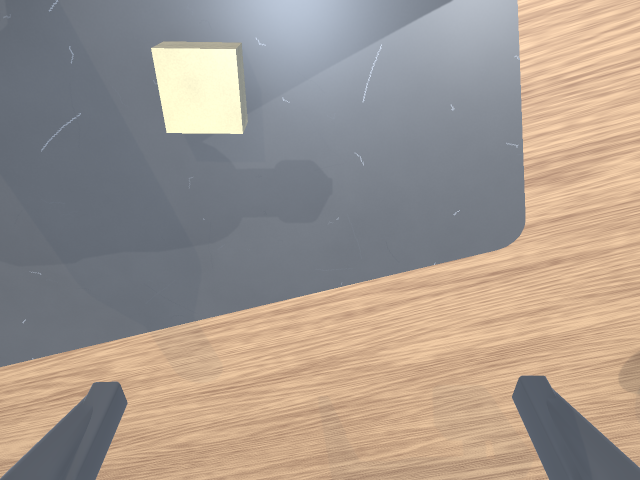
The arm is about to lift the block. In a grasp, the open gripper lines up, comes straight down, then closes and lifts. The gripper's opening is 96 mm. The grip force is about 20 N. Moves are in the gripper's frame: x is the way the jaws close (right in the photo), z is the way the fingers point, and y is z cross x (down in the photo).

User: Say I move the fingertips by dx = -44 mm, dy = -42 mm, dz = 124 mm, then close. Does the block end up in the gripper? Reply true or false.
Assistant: true
